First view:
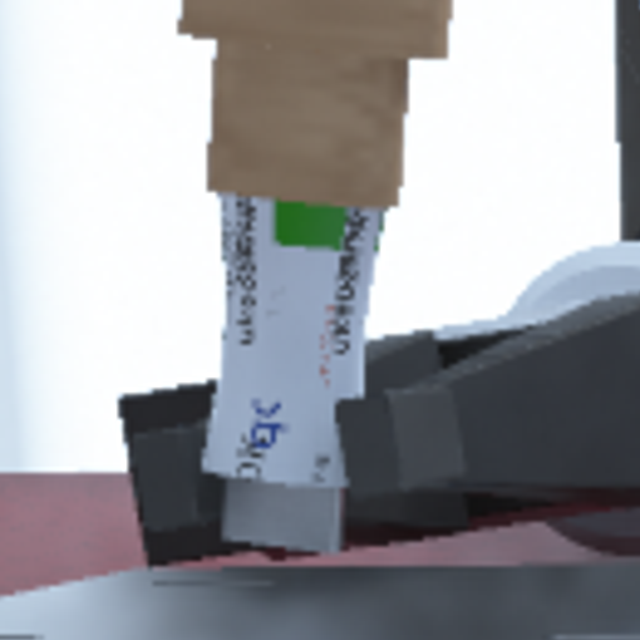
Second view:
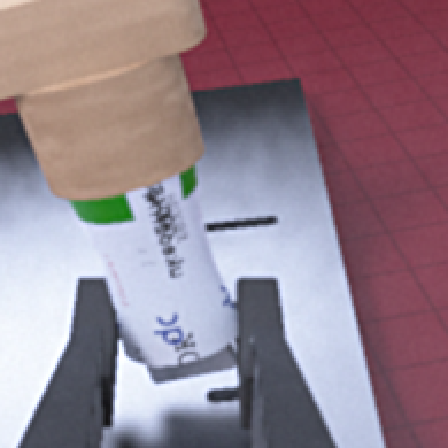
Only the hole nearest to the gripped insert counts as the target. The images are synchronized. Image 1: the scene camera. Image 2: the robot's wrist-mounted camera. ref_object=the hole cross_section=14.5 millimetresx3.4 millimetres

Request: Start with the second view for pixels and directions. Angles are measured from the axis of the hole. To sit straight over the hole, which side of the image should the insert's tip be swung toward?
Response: Left

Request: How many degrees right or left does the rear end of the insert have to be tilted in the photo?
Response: 8° right.

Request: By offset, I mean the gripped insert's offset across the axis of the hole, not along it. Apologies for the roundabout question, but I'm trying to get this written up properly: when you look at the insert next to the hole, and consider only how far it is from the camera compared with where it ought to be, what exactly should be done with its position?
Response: Move it closer to the camera

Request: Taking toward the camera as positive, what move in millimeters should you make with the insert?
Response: 1.6 mm

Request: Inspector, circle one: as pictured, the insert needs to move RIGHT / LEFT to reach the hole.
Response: Right
